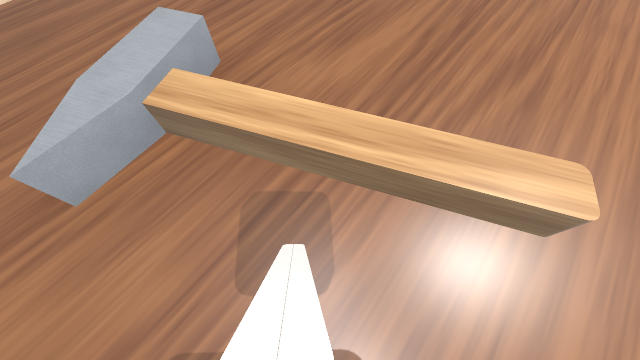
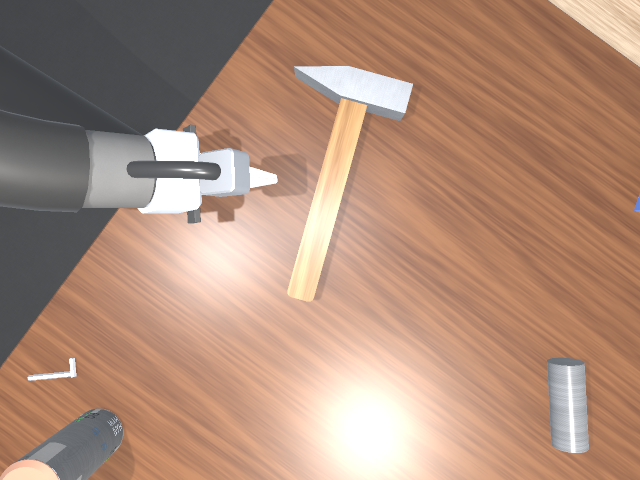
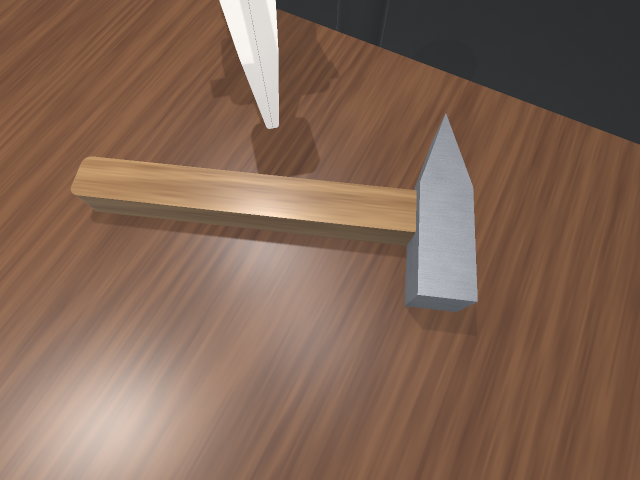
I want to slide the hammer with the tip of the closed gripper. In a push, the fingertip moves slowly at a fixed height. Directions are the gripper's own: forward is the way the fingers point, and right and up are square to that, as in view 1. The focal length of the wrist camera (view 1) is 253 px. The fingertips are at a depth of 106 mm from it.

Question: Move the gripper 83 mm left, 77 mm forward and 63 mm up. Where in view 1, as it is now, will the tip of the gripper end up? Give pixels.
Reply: (160, 84)

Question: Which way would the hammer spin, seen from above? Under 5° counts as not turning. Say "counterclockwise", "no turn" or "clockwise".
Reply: counterclockwise
